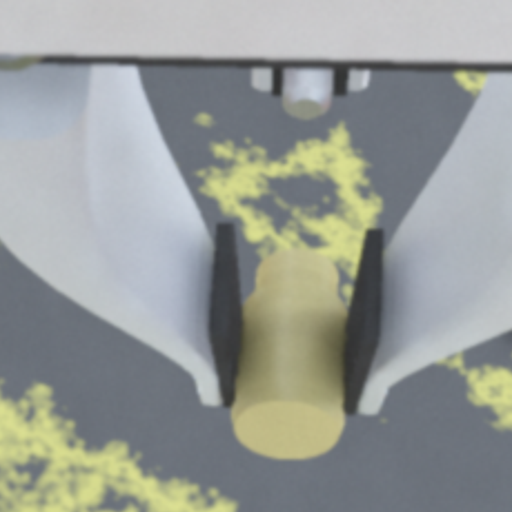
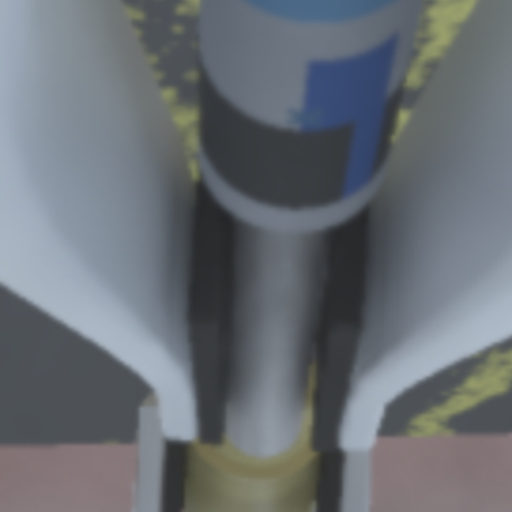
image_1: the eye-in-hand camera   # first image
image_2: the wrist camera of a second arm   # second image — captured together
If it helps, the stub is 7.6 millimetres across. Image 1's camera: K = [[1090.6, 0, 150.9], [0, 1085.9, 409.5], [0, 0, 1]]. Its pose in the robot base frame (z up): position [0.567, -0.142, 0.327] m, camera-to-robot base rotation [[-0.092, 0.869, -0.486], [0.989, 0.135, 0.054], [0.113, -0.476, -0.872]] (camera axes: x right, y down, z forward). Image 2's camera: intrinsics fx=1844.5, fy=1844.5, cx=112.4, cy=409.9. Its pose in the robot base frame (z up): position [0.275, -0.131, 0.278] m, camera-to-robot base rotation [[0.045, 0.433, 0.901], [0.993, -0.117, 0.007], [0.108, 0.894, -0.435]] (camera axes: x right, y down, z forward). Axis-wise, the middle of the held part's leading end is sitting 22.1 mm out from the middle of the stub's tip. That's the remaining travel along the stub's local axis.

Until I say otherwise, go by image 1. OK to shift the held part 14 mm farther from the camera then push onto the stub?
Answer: Not yet. That move goes the wrong way. Swing the held part's tail end 10.0° farther from the camera, pivoting on its leading end. Shift the held part 14 mm closer to the camera. Then slide it straight on.

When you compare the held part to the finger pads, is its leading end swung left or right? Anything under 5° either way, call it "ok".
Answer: ok

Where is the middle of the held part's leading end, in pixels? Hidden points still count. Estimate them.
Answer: (297, 275)

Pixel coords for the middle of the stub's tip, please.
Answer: (306, 109)

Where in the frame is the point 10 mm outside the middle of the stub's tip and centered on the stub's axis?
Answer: (303, 160)

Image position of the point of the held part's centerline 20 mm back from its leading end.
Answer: (290, 373)

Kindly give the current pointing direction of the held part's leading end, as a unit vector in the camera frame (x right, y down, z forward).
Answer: [0.13, -0.82, 0.56]

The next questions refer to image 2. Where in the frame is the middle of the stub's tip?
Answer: (261, 425)

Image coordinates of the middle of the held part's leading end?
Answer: (261, 377)

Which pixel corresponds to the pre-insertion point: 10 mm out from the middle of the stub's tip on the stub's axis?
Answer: (258, 459)

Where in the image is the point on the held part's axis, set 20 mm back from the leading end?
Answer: (251, 465)

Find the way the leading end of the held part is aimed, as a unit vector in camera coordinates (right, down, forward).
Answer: [-0.01, -0.51, -0.86]

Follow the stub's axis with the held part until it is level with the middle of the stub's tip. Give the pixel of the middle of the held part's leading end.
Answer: (270, 295)

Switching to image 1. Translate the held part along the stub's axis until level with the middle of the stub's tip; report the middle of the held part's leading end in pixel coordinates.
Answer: (303, 164)
